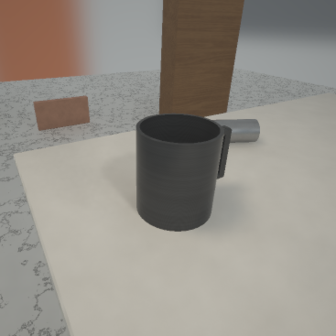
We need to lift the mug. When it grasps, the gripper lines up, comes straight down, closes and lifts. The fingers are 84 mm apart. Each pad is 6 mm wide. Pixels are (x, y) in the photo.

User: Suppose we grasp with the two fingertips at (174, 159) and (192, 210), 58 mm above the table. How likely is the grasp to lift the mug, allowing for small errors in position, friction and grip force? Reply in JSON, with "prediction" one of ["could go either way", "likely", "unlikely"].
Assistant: {"prediction": "likely"}
